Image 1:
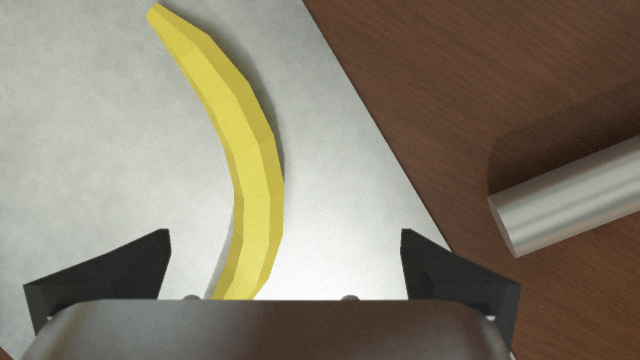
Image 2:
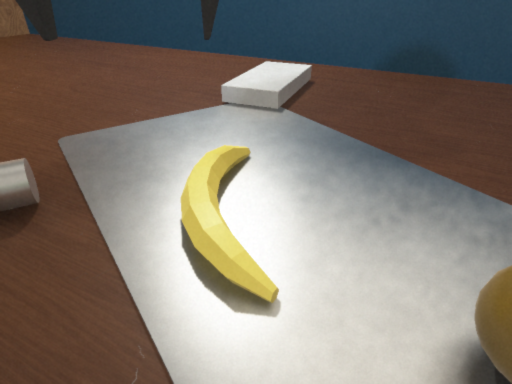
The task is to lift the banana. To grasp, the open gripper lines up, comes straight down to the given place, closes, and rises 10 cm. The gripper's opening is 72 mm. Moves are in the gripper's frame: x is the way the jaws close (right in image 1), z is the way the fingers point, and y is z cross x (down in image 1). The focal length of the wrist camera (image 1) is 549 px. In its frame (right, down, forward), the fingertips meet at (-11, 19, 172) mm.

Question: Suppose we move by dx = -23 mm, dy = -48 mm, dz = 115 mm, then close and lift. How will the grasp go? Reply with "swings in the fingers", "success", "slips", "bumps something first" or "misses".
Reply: bumps something first
